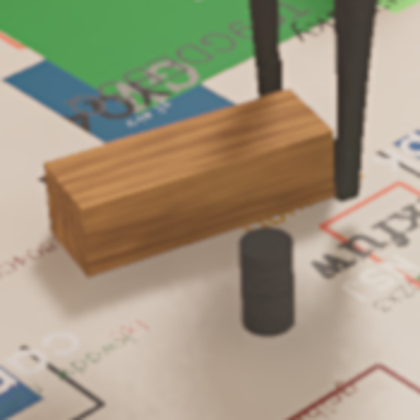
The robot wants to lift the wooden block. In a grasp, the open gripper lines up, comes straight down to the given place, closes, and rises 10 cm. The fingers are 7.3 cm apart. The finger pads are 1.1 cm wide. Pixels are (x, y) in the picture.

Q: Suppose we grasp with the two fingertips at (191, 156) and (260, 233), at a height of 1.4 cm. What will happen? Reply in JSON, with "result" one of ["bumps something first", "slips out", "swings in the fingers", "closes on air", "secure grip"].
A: {"result": "secure grip"}
